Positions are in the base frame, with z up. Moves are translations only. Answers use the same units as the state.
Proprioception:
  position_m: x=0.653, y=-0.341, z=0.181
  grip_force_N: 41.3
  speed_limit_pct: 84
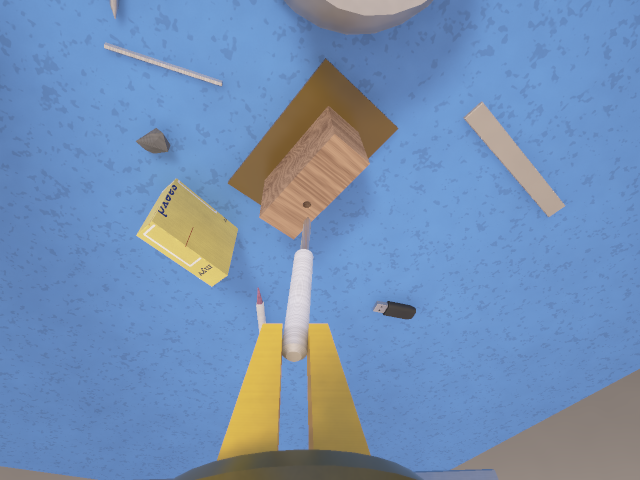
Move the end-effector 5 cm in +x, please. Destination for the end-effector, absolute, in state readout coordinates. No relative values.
x=0.703, y=-0.341, z=0.181
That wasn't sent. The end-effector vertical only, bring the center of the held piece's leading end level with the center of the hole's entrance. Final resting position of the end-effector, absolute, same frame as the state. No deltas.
x=0.653, y=-0.341, z=0.164
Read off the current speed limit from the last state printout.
84%
